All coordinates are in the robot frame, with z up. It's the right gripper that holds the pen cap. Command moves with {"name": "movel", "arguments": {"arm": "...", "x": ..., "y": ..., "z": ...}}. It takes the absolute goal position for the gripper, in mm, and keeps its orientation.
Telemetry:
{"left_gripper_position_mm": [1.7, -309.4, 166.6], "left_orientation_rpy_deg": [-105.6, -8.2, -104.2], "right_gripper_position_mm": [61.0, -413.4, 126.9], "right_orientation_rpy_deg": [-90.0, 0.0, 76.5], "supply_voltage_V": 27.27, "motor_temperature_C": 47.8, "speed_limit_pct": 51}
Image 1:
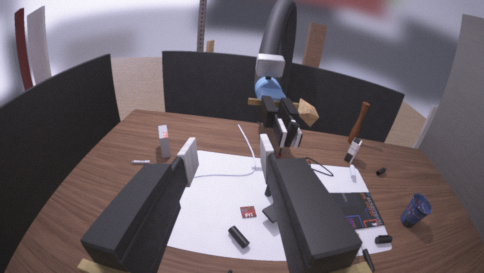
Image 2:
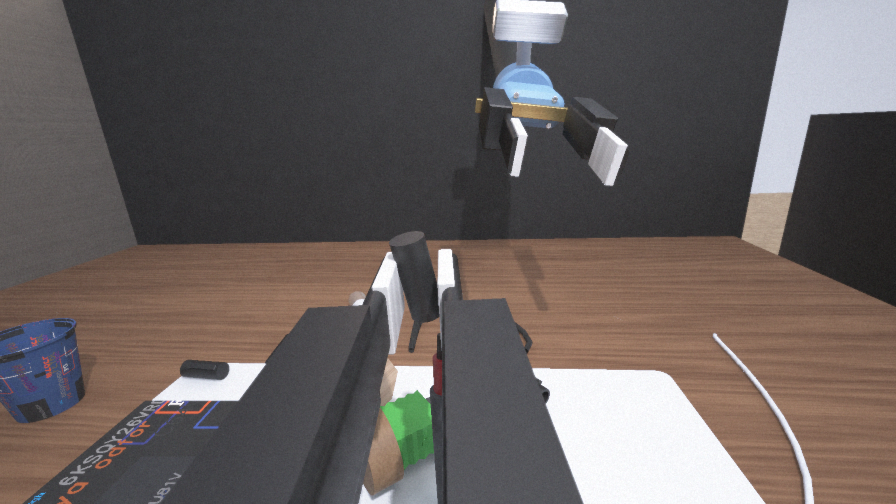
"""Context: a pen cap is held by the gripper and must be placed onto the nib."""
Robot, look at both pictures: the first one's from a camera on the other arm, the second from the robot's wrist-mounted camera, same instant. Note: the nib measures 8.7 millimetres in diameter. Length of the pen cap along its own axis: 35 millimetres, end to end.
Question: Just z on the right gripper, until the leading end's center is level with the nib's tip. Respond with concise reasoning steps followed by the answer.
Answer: Now at [61.0, -413.4, 126.9]
Move by [0.0, 0.0, -8.9]
x: 61.0 + 0.0 = 61.0
y: -413.4 + 0.0 = -413.4
z: 126.9 - 8.9 = 118.0
Final answer: {"name": "movel", "arguments": {"arm": "right", "x": 61.0, "y": -413.4, "z": 118.0}}
